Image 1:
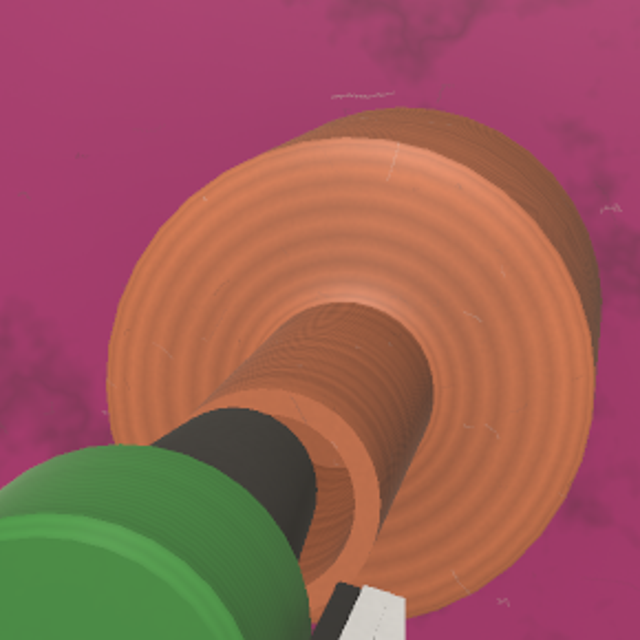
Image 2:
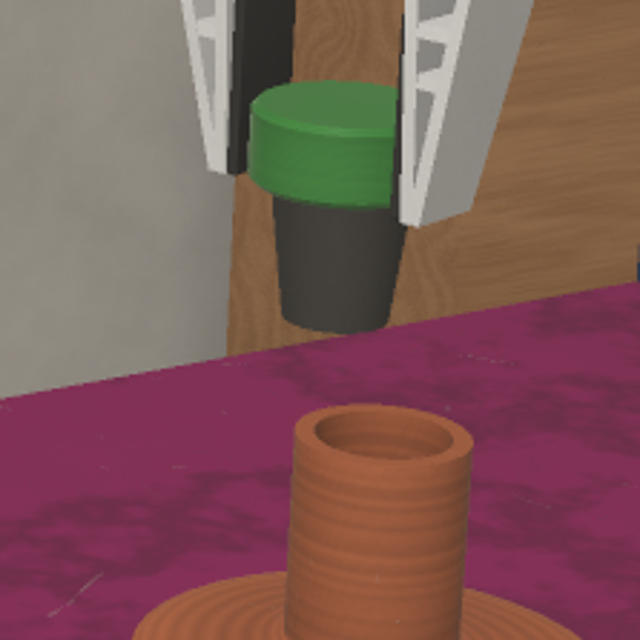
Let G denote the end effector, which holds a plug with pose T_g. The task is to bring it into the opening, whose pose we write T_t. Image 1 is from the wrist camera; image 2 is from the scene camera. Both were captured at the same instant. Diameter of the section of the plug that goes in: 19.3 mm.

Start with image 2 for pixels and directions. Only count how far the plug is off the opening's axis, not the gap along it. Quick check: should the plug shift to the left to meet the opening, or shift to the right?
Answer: It should shift to the right.

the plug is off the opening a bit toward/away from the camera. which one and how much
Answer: toward, 9.6 mm

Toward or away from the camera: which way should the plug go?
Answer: Away from the camera
